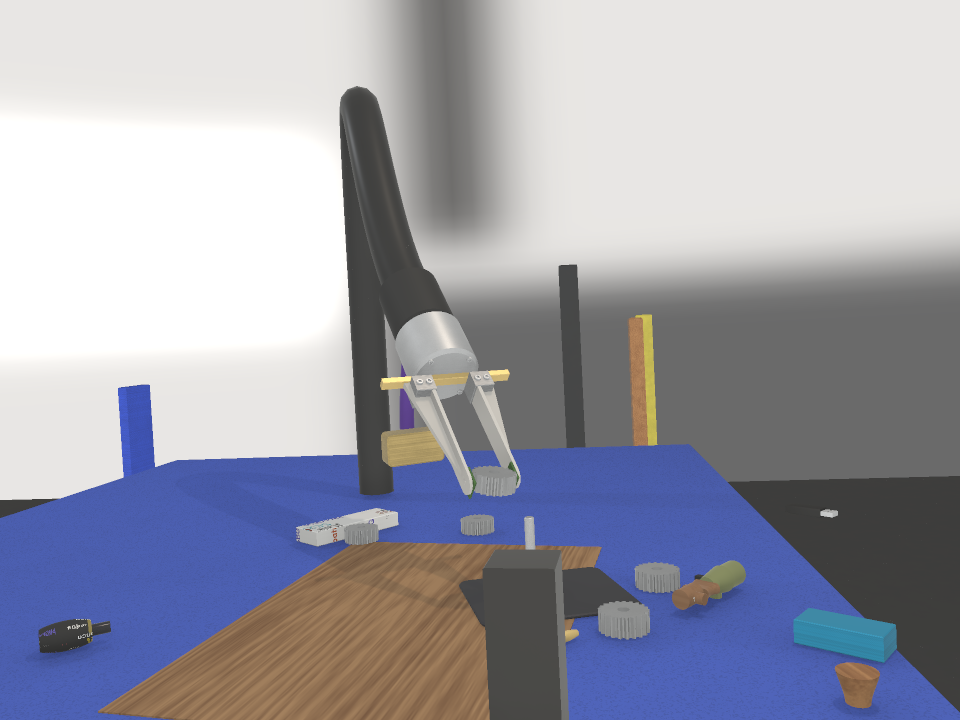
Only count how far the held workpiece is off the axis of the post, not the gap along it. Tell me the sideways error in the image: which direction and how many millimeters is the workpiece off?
Left, 26 mm
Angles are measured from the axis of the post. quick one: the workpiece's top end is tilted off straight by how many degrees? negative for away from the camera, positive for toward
+5.9°
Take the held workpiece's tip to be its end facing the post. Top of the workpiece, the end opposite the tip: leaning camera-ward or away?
Camera-ward
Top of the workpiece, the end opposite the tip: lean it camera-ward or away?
Away
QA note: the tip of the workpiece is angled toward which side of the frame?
Left
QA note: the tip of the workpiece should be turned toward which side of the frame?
Right
